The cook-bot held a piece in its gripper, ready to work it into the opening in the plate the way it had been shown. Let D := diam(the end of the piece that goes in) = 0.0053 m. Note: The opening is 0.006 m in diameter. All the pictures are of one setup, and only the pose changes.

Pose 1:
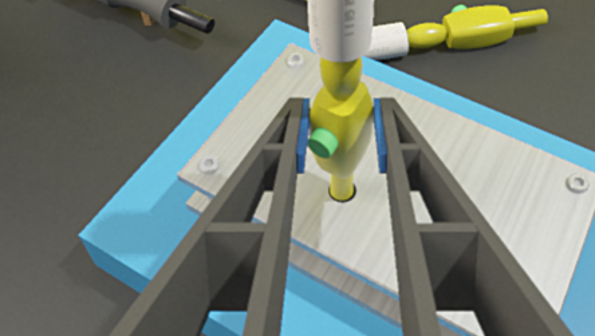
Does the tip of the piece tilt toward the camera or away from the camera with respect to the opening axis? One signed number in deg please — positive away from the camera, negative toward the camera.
0.0
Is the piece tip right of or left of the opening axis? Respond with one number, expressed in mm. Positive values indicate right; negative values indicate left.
-0.2
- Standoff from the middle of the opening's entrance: 0.2 mm

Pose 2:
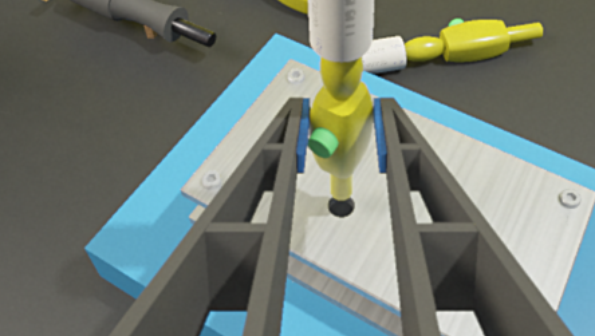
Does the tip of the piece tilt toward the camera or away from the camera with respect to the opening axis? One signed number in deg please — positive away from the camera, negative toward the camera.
0.0
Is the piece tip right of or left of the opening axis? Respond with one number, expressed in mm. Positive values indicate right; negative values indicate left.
0.0
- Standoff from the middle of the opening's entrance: 6.6 mm

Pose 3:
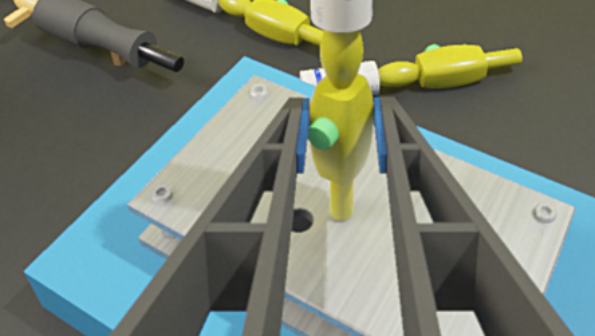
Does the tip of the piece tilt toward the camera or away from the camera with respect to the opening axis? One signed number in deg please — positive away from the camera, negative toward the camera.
-7.5
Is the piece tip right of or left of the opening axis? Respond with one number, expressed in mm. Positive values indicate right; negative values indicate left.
9.4
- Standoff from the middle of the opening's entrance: 0.5 mm
